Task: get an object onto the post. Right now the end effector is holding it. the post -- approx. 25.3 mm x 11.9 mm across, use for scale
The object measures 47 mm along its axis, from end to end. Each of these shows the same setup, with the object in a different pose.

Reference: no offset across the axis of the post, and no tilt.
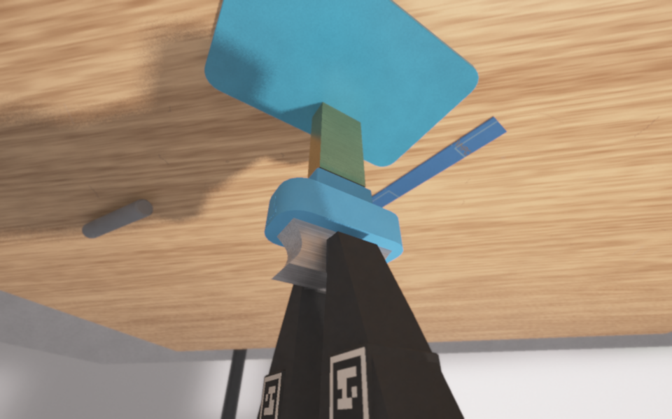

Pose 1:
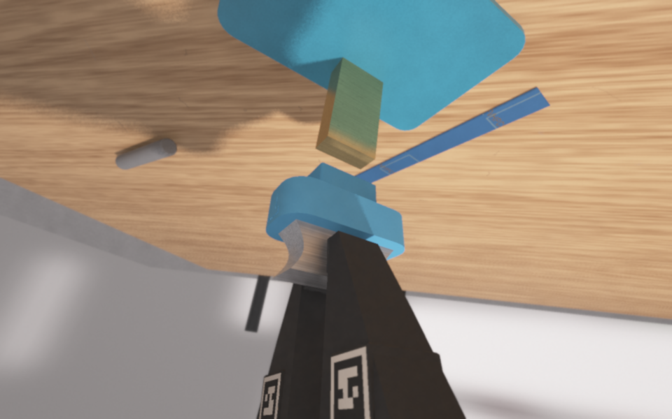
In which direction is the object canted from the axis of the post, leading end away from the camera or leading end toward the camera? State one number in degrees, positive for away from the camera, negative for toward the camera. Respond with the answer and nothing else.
5.7

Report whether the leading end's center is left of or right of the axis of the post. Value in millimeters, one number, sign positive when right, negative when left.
-0.2
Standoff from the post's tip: 12.7 mm

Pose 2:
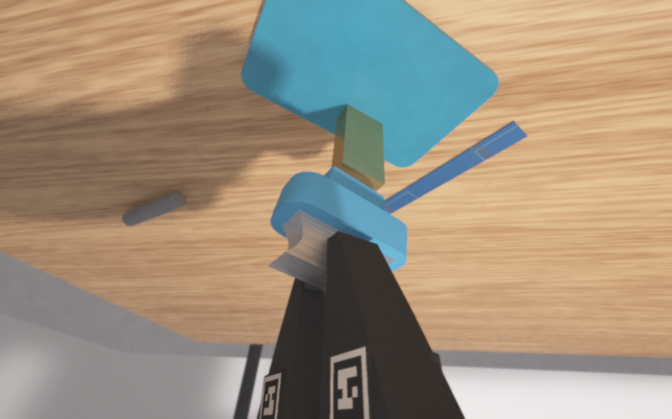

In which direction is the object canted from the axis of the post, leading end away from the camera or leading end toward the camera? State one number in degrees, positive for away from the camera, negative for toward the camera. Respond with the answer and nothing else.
1.2

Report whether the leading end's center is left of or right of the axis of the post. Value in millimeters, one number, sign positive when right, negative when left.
-3.3
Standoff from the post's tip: 11.4 mm

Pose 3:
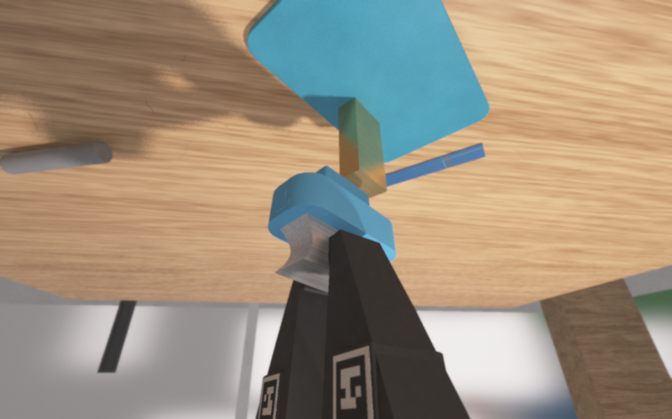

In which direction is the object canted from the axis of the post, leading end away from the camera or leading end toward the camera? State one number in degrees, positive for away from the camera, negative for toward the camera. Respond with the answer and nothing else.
8.0

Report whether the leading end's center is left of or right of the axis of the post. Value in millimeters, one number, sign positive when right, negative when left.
-13.5
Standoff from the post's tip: 8.0 mm

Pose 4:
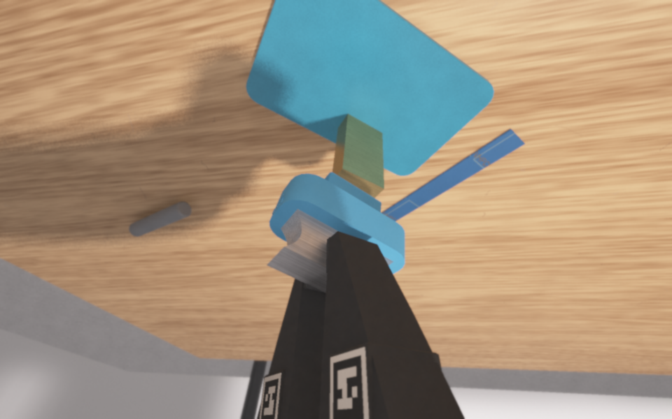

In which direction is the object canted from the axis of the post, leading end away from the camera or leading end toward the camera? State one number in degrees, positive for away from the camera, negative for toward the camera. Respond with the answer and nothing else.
4.1

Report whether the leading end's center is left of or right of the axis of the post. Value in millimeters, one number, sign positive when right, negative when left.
-4.5
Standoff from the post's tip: 12.4 mm

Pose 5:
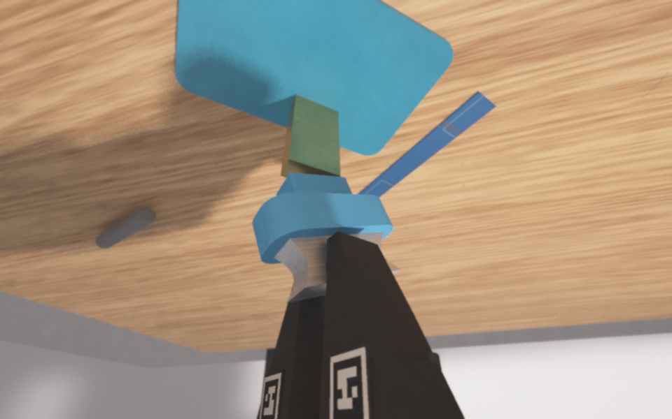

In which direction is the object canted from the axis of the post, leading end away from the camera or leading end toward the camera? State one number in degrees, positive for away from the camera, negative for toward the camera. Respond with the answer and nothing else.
-6.7

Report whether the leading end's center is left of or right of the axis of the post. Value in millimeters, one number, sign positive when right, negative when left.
0.6
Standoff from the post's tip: 6.5 mm

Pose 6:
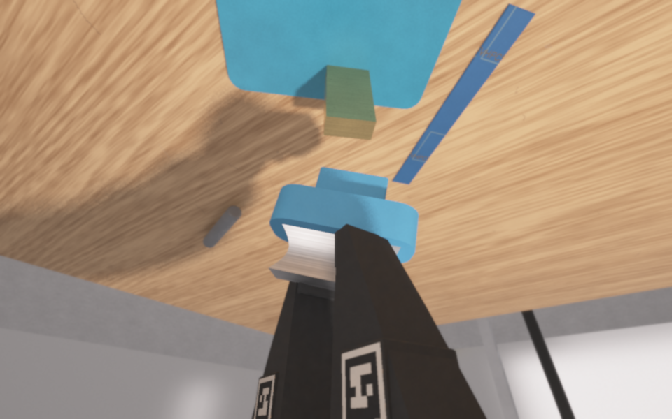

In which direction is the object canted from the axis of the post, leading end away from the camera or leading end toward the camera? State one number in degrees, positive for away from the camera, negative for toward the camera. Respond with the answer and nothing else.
-8.2

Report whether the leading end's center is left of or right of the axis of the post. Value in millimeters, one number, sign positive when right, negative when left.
0.5
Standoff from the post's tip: 34.1 mm

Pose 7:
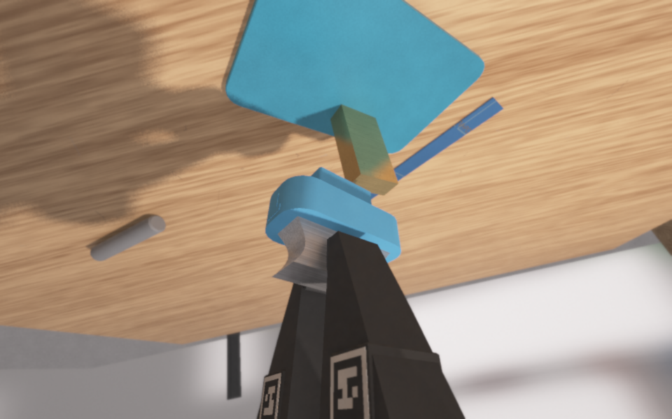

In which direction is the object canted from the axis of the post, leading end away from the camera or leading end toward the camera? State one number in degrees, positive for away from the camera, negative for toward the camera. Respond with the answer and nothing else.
9.0

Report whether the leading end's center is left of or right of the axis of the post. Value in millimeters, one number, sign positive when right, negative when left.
-17.6
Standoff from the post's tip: 5.2 mm
